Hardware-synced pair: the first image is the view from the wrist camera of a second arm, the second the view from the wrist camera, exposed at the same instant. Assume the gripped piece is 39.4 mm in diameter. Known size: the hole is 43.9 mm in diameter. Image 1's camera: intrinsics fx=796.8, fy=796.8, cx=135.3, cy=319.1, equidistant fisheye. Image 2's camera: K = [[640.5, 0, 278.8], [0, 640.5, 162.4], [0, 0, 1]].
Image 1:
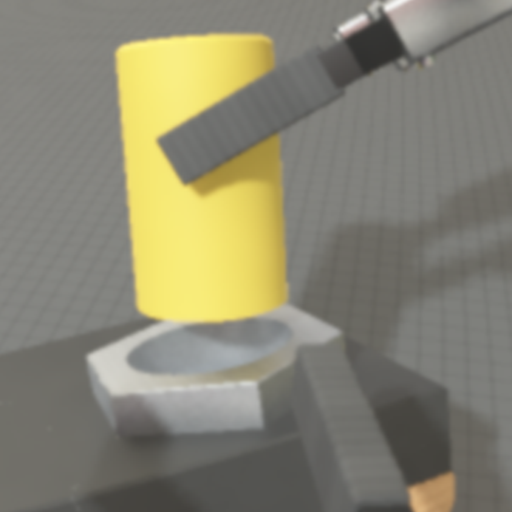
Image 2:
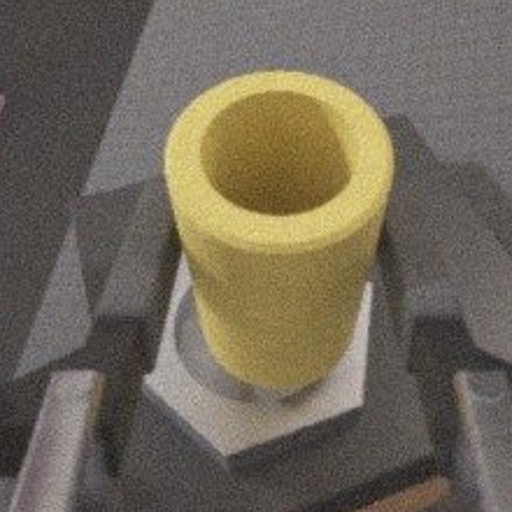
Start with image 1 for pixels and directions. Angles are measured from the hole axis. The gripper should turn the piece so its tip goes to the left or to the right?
So the tip goes to the right.
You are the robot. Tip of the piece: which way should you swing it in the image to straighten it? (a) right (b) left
a
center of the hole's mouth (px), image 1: [208, 343]
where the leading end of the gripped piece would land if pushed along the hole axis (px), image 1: [218, 335]
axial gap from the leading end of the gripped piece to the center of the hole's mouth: 9.7 mm
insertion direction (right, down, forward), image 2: [0.00, 0.69, 0.73]
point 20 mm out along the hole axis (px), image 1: [195, 269]
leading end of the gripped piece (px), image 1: [212, 300]
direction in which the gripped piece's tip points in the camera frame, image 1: [0.08, 0.96, 0.27]
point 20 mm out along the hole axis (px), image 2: [253, 281]
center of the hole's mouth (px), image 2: [255, 322]
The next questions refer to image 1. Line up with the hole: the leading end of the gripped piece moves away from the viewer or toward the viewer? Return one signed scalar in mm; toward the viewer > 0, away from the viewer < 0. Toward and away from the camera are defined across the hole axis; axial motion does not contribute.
+6.1
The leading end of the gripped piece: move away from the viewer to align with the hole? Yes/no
no
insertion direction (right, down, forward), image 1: [0.19, 0.95, 0.25]
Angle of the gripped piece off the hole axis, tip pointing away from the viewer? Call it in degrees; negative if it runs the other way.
0
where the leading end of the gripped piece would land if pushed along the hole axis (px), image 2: [279, 330]
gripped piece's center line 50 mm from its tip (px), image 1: [199, 109]
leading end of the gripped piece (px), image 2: [279, 311]
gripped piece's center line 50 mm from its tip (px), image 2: [279, 203]
